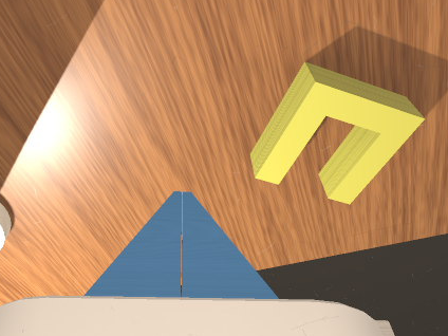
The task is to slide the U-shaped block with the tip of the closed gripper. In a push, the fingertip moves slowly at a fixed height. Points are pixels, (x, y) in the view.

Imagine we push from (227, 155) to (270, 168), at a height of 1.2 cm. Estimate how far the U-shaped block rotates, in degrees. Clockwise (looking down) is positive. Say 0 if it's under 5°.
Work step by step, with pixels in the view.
In the view, it goes mostly right.
The center of mass is at (333, 131).
The push's line passes below the center of mass.
Pushing right, below the center of mass, turns it counterclockwise.
Answer: -17
